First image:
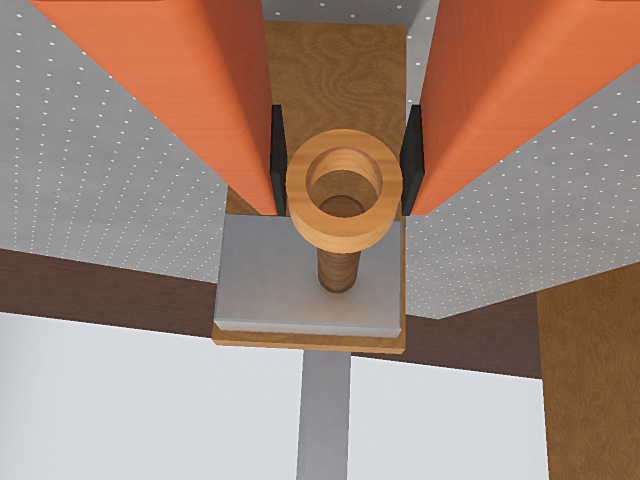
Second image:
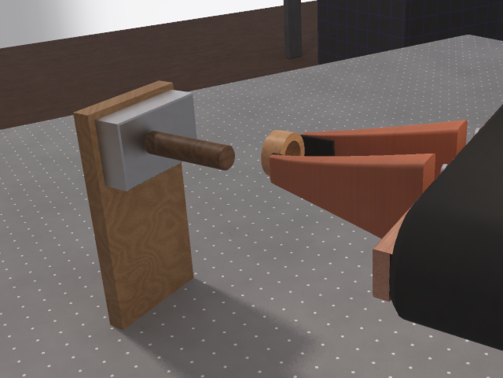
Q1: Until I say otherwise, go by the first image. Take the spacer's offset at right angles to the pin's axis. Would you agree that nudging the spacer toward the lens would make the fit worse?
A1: Yes
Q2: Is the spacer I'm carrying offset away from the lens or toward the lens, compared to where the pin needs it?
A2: It's offset toward the lens.
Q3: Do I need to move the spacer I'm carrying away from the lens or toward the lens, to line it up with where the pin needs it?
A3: I need to move it away from the lens.
